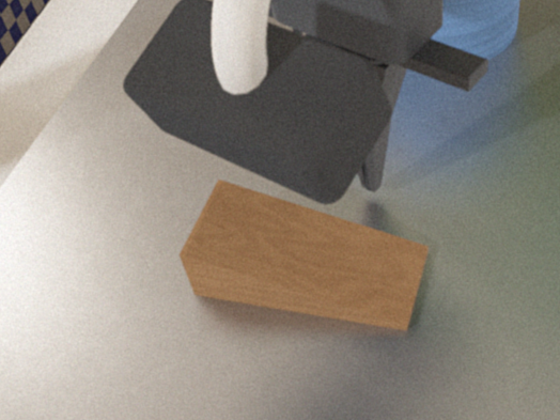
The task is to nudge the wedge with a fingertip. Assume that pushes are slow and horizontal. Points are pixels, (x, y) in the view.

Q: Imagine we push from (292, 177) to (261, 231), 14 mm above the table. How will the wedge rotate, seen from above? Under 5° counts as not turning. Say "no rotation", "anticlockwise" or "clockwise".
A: anticlockwise
